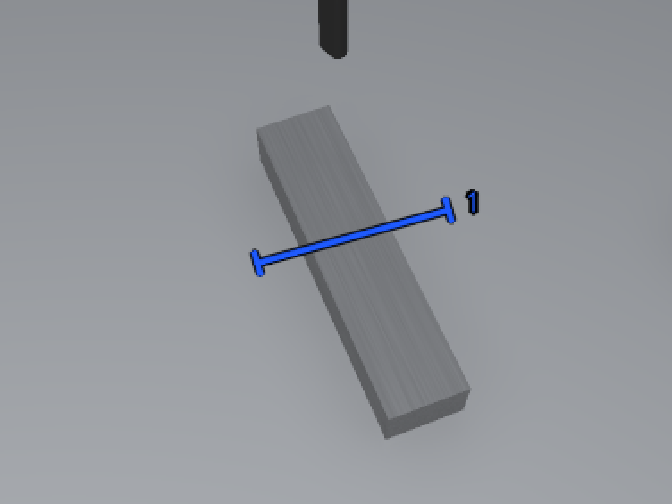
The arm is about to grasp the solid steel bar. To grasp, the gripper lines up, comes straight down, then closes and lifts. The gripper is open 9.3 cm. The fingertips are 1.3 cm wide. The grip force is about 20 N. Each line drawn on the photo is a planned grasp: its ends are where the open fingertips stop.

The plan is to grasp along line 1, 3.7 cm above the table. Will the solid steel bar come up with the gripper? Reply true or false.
false
